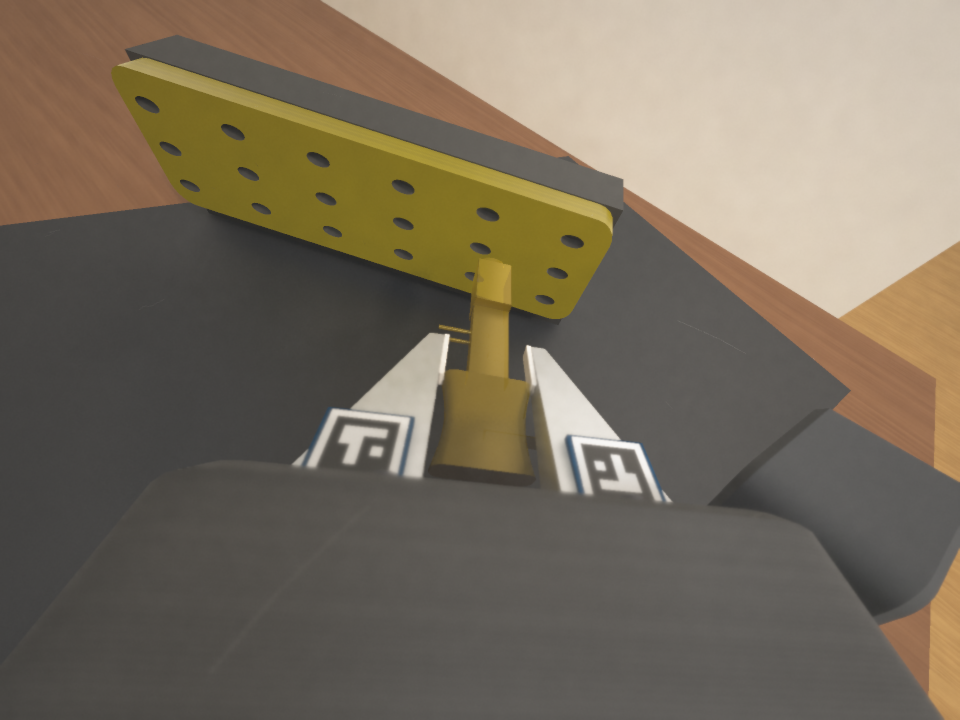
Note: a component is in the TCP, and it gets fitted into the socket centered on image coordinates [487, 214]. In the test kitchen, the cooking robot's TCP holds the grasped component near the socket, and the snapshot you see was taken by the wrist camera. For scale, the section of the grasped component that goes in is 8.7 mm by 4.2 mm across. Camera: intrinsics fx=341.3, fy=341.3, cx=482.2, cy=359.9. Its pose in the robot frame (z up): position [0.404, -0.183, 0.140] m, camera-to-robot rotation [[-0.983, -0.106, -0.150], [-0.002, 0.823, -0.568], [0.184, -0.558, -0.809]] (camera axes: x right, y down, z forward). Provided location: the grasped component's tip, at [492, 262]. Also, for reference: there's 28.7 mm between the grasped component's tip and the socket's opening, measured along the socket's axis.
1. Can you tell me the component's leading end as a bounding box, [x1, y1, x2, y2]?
[481, 257, 503, 267]
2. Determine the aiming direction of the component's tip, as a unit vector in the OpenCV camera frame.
[0.05, -0.80, 0.60]
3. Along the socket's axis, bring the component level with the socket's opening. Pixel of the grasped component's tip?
[507, 220]
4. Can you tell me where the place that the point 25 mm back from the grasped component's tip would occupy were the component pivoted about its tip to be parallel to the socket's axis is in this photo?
[474, 310]
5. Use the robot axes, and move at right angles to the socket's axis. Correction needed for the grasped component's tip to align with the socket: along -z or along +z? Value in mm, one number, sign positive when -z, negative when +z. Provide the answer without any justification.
0
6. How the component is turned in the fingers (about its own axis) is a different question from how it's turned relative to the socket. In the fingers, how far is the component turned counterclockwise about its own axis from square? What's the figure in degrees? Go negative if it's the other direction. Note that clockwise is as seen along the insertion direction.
-4.2
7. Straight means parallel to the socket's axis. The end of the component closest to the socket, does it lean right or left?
It leans left.
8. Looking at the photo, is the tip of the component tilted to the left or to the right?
To the left.
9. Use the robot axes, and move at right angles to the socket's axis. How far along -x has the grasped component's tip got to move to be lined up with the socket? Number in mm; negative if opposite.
-8
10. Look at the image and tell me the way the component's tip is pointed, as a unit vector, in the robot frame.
[-0.05, -1.00, -0.03]
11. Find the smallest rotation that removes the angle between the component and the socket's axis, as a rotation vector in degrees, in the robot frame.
[-2, 0, -11]
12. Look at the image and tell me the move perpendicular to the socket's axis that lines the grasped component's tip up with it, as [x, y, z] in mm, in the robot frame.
[8.4, -2.1, -0.2]
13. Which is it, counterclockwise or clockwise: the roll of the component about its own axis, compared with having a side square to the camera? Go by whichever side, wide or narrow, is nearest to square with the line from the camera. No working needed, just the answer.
clockwise
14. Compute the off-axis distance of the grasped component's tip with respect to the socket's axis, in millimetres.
9 mm
